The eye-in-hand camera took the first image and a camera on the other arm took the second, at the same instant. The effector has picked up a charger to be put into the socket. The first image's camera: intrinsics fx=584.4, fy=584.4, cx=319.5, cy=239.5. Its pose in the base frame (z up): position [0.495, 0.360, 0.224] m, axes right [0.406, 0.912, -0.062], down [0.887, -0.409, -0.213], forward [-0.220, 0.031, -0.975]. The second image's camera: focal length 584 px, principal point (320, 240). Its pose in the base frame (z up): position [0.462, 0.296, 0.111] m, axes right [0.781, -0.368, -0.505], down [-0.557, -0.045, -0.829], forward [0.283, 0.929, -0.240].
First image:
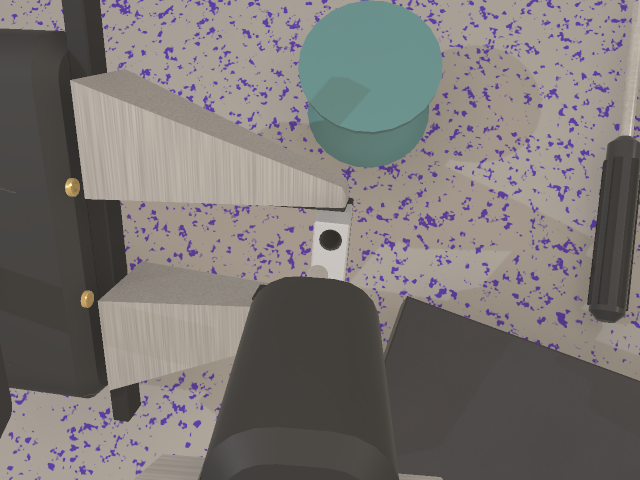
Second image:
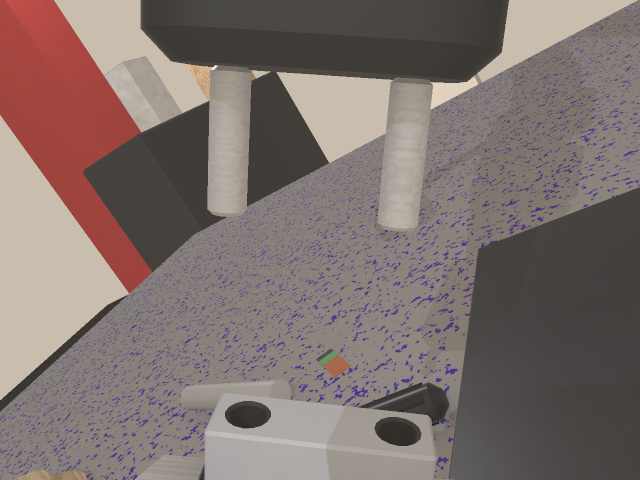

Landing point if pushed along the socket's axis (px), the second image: (298, 423)
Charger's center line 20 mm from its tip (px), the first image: (310, 365)
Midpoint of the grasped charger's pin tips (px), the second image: (311, 220)

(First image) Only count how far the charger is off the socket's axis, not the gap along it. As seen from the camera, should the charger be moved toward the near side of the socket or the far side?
far

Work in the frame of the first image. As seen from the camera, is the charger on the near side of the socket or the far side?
near
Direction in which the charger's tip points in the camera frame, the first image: [0.03, -0.37, 0.93]

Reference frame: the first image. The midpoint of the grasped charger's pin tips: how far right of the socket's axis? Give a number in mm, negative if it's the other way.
-1

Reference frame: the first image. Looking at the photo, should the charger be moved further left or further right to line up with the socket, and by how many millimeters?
Further right, 1 mm
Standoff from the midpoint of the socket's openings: 26 mm
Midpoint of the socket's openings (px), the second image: (322, 422)
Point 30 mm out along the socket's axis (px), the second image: (340, 190)
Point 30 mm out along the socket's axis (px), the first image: (315, 333)
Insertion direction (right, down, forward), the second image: [-0.07, 0.95, 0.31]

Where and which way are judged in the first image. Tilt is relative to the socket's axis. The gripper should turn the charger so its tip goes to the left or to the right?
So the tip goes to the right.
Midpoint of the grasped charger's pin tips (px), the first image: (314, 313)
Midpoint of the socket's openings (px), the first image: (327, 273)
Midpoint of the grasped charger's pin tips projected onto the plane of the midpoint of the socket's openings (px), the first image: (325, 263)
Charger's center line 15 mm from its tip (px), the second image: (320, 81)

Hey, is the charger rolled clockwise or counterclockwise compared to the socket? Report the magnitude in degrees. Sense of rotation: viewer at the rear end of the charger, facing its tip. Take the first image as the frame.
0°

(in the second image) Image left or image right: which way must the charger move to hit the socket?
Image right

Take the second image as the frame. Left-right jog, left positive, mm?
-3 mm
